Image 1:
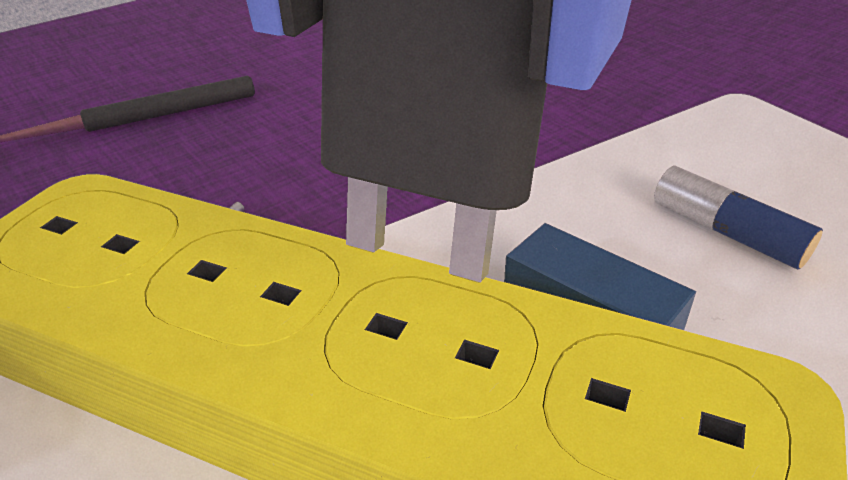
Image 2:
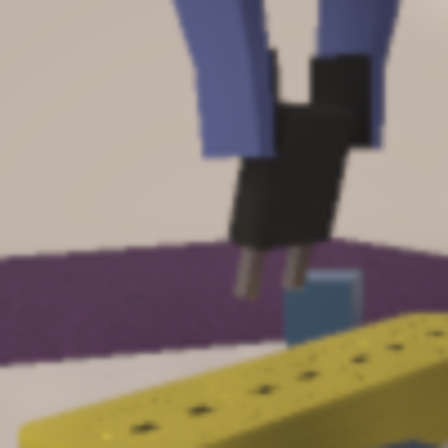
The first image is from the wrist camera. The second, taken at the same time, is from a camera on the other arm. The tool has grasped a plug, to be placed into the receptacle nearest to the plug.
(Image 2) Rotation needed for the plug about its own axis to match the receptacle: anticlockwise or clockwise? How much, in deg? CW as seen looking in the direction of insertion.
anticlockwise, 1.7 degrees

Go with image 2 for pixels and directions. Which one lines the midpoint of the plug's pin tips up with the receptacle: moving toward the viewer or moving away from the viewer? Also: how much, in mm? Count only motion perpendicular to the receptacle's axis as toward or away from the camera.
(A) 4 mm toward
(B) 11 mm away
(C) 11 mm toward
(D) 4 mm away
A

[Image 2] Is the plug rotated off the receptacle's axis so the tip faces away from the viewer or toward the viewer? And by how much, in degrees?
away, 9.3 degrees

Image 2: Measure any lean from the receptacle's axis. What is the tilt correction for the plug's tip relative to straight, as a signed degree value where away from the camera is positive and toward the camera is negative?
-9.3°

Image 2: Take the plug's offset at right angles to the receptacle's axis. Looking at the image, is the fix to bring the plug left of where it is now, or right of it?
The fix is to bring it right.

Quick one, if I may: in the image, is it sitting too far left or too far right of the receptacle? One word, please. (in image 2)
left

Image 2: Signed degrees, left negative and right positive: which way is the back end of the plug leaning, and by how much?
+12.1°

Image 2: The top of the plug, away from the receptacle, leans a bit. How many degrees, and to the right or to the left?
12.1° to the right
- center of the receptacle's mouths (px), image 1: (430, 339)
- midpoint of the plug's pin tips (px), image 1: (415, 261)
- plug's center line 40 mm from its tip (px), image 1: (432, 46)
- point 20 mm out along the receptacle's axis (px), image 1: (428, 272)
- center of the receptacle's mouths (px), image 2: (287, 382)
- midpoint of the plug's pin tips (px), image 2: (270, 291)
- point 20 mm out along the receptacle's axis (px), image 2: (285, 317)
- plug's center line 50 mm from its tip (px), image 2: (301, 126)
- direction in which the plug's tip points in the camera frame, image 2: [-0.18, 0.92, 0.35]
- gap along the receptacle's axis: 27 mm
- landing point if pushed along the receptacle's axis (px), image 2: (273, 380)
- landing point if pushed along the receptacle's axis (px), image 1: (419, 356)

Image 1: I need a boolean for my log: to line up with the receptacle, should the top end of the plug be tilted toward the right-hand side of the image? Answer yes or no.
no

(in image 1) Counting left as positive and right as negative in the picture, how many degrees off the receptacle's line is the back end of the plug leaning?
-6.1°
